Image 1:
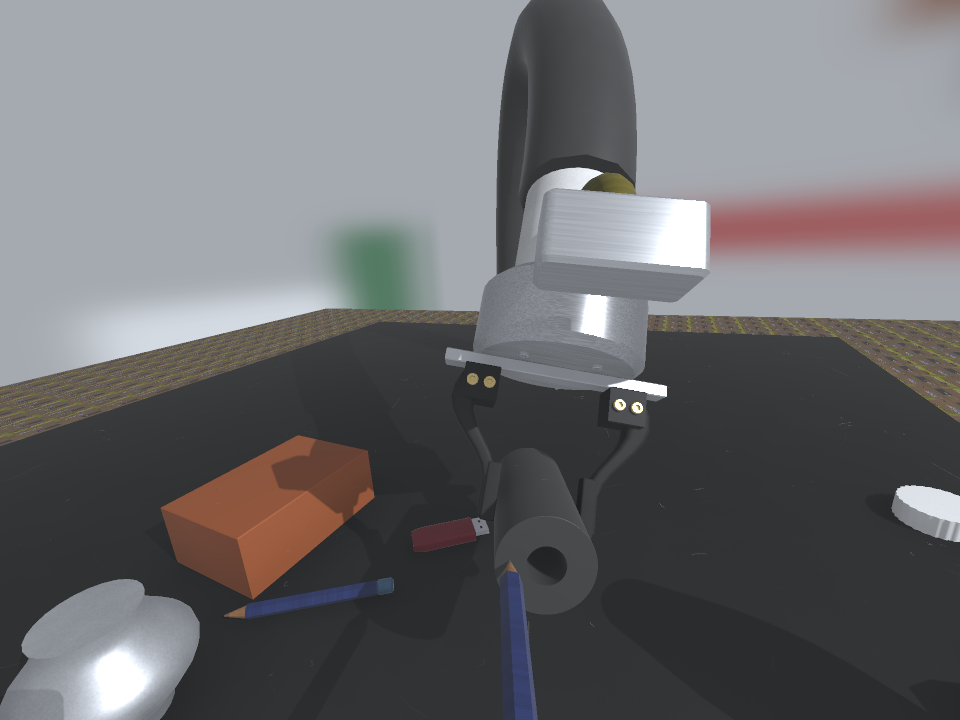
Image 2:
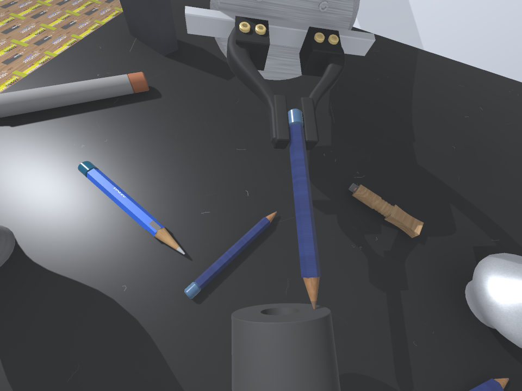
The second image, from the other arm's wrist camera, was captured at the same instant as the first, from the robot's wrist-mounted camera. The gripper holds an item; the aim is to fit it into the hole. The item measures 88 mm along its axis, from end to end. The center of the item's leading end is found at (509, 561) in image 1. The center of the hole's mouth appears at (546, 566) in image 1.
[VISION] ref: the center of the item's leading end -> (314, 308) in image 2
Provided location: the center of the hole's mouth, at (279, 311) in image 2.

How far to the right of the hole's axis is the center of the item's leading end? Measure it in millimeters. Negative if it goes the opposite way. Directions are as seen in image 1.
-13
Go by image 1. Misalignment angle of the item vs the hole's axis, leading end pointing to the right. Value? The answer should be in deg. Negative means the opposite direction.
0
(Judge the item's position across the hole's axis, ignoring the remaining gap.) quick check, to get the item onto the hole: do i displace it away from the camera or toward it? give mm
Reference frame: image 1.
away from the camera, 3 mm
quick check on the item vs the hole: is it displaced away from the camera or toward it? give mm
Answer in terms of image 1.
toward the camera, 3 mm
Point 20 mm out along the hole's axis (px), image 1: (554, 603)
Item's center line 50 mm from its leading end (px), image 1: (517, 679)
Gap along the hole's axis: 0 mm
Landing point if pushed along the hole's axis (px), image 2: (314, 309)
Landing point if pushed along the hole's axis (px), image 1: (509, 561)
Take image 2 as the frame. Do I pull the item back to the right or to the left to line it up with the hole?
left
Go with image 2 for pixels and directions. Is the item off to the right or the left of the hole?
It's off to the right.
